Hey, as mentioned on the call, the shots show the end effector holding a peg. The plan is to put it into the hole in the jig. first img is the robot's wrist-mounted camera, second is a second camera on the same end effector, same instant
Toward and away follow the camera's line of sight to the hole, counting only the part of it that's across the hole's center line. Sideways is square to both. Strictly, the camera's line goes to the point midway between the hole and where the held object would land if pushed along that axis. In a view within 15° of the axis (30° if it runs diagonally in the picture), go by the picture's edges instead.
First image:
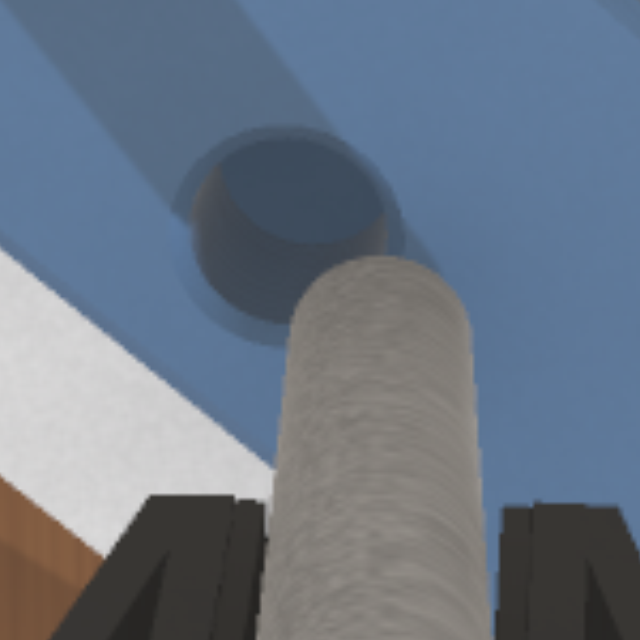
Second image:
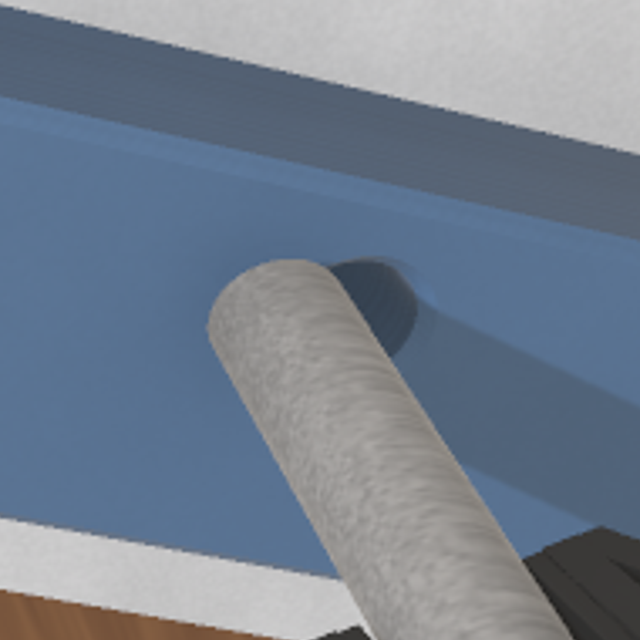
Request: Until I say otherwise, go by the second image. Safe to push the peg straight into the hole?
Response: No. Swing the peg's rear end 4 degrees right, pivoting on its leading end. Move the peg 3.9 mm right and 7.3 mm farther from the camera. Then guide it straight in.
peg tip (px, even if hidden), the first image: (380, 336)
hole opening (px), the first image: (286, 237)
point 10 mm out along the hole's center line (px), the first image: (269, 293)
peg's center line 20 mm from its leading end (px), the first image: (378, 452)
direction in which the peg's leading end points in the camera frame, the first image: [-0.09, -0.28, 0.96]
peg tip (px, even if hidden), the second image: (270, 306)
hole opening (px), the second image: (352, 330)
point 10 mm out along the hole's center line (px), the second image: (407, 398)
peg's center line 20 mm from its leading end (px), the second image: (364, 462)
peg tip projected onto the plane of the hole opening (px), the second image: (268, 303)
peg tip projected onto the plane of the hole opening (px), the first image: (381, 333)
